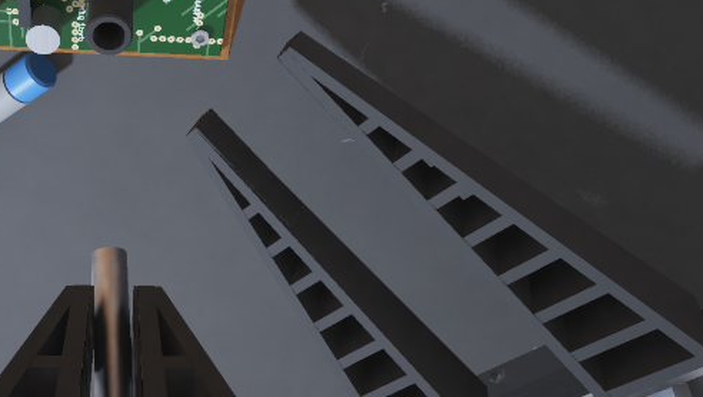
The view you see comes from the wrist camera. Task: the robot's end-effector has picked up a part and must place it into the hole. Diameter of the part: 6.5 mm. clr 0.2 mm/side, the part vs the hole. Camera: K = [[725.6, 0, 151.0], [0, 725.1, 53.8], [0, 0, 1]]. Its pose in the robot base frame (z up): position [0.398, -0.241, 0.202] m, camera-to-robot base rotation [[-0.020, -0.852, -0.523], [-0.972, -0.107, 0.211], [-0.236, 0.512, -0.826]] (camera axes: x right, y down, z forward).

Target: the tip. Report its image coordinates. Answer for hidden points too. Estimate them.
[109, 254]
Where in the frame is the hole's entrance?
[108, 36]
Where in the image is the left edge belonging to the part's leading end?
[91, 254]
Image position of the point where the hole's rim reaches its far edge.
[108, 50]
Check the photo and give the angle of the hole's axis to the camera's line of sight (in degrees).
31.5
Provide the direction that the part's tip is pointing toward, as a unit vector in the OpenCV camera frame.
[-0.07, -0.78, 0.62]
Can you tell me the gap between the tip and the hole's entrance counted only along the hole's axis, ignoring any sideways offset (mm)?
36
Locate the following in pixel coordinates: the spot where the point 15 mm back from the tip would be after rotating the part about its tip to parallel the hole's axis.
[107, 322]
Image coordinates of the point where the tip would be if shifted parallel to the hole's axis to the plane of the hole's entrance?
[113, 131]
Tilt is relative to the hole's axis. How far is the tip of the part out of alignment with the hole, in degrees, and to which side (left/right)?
3.9 degrees, left
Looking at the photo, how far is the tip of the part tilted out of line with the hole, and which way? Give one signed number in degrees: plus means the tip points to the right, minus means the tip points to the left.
-3.9°
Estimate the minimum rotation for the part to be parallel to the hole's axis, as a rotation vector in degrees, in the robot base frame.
[-2, 18, 5]
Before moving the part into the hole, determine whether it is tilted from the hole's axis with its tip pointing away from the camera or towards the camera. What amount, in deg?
18.7° towards
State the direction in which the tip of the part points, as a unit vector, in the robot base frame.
[0.35, 0.28, -0.89]
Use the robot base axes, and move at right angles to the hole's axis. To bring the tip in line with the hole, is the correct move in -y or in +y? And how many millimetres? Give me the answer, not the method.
0 mm
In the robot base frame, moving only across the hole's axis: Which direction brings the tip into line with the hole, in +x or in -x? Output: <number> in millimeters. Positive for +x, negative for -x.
26
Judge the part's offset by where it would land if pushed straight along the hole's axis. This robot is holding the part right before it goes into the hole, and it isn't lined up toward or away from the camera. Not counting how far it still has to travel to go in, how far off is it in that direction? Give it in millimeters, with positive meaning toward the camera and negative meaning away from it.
-26 mm
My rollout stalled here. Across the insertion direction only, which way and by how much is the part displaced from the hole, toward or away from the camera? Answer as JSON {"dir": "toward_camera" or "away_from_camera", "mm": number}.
{"dir": "away_from_camera", "mm": 26}
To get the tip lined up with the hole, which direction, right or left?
left
